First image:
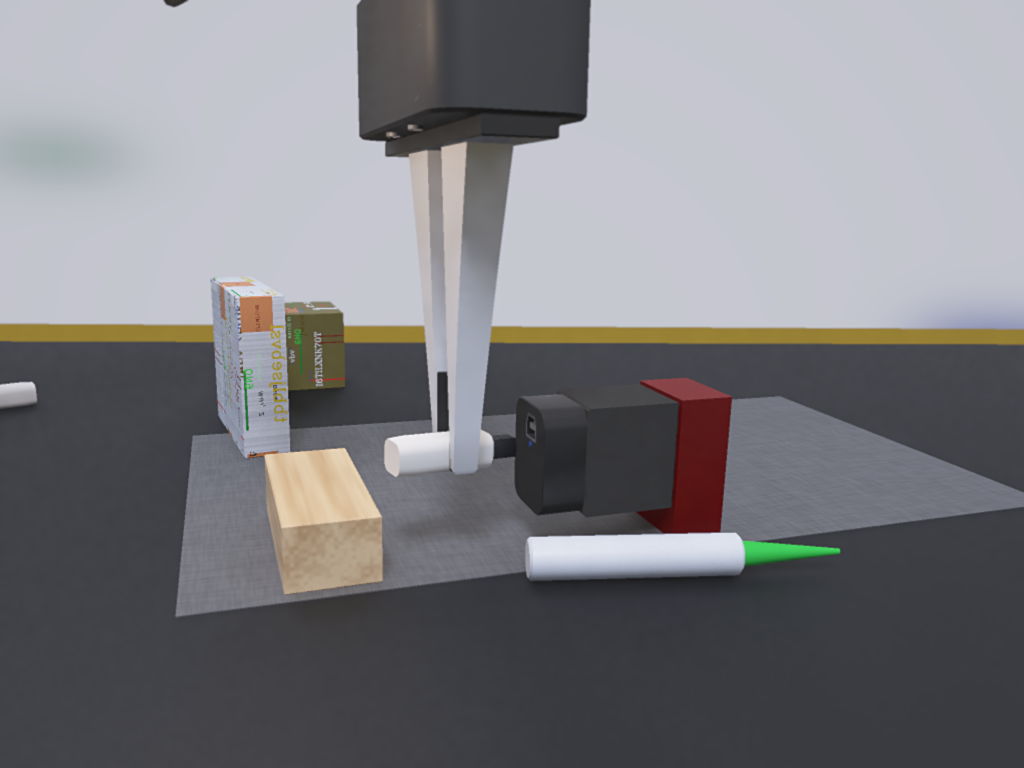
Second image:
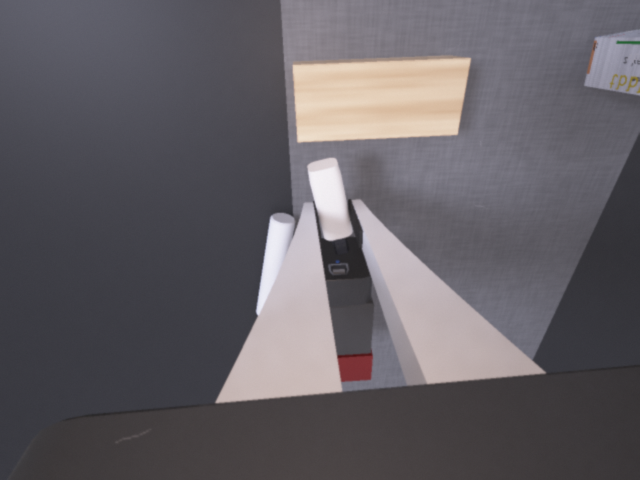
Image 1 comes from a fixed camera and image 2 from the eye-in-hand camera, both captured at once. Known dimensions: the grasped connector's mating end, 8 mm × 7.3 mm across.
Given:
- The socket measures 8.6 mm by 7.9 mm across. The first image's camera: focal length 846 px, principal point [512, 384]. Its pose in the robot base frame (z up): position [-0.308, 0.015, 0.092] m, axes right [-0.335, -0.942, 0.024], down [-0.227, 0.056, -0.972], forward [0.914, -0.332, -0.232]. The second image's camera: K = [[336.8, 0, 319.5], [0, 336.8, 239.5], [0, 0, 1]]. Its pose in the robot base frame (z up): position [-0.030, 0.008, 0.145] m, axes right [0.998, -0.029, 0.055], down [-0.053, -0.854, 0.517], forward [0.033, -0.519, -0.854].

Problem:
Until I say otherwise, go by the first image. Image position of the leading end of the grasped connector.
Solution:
[511, 444]
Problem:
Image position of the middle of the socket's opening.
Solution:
[531, 427]
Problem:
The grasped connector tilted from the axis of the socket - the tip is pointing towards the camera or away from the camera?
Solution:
Away
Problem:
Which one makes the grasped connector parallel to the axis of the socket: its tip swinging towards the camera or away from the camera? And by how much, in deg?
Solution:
Towards, 11.3°
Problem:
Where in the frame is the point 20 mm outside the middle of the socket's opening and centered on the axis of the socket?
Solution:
[481, 430]
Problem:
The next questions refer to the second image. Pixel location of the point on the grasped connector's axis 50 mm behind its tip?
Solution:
[322, 164]
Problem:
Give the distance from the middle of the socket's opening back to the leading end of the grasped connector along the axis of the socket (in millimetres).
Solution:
7.0 mm
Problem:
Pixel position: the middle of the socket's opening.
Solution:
[338, 269]
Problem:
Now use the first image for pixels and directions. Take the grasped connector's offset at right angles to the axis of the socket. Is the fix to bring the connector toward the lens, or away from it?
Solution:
Toward the lens, 4.7 mm.
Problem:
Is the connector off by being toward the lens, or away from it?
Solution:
Away from the lens, 4.7 mm.
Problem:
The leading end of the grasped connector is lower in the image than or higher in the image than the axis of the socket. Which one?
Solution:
Lower
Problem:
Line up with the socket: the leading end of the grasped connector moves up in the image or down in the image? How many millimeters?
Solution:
Up, 6.3 mm
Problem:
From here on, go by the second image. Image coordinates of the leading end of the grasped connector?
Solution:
[342, 250]
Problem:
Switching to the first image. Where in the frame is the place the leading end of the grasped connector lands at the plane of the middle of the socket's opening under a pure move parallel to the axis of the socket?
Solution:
[528, 443]
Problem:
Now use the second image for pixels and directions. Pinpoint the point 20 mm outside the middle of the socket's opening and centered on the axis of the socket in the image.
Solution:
[338, 237]
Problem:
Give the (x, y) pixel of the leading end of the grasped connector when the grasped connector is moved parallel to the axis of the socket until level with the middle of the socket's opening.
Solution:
[341, 261]
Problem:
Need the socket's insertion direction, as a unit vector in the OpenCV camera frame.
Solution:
[0.03, 0.85, 0.52]
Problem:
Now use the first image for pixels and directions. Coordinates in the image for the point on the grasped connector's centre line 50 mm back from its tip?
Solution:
[392, 457]
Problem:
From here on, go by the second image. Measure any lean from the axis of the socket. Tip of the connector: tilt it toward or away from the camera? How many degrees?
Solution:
Toward, 3.9°
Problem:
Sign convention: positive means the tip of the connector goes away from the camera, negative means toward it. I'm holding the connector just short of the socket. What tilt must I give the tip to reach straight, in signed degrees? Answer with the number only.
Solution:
-3.9
